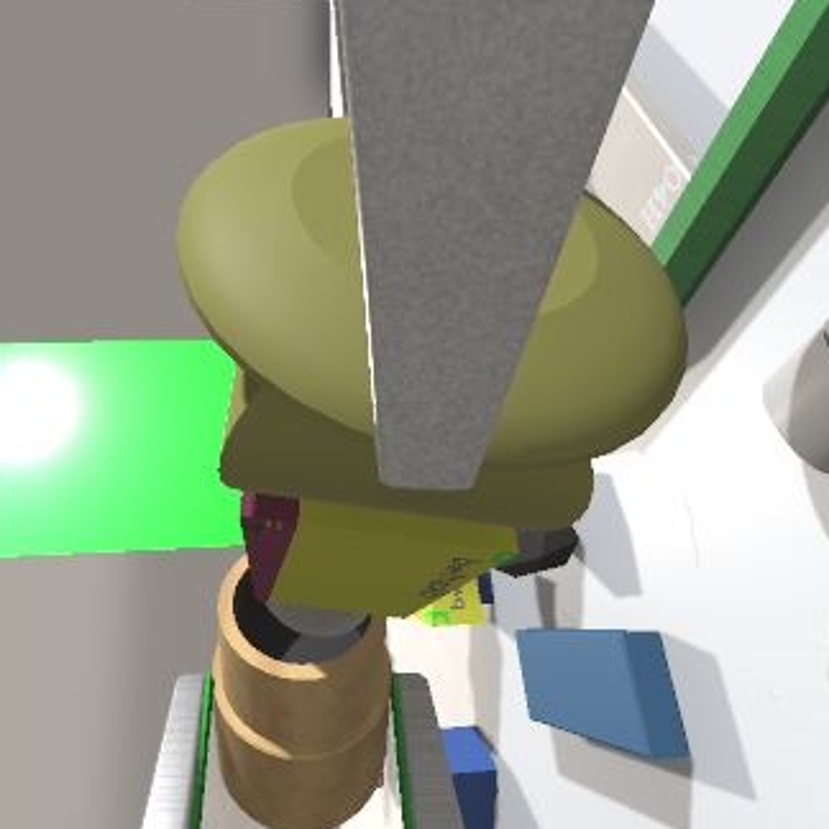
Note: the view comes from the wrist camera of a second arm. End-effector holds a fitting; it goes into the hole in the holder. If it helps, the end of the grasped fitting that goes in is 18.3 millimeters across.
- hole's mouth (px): (302, 599)
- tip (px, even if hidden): (316, 574)
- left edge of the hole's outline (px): (232, 598)
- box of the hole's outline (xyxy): [232, 546, 372, 664]
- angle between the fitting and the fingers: 18 deg
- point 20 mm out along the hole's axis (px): (303, 493)
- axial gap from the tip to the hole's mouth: 4.4 mm
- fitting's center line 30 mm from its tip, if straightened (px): (320, 402)
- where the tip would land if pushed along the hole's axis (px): (316, 596)
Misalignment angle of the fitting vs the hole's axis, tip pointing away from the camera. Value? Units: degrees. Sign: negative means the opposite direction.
16
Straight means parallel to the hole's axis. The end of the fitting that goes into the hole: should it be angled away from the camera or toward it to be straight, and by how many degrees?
Toward the camera, 16°
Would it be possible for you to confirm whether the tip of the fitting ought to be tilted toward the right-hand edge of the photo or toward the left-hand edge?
It ought to be tilted toward the right-hand edge.
